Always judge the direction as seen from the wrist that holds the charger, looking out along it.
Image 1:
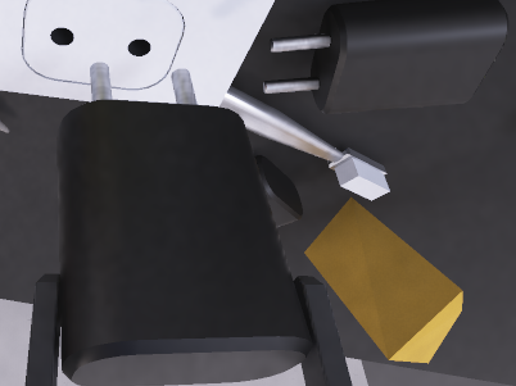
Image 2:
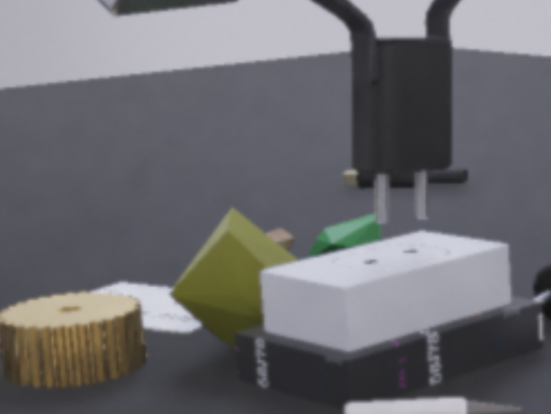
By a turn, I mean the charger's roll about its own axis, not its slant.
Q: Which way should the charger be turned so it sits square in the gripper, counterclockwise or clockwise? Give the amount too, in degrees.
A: counterclockwise, 10°
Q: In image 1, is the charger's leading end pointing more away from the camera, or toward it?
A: away
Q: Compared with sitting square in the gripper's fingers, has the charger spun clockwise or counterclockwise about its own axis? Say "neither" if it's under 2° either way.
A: clockwise
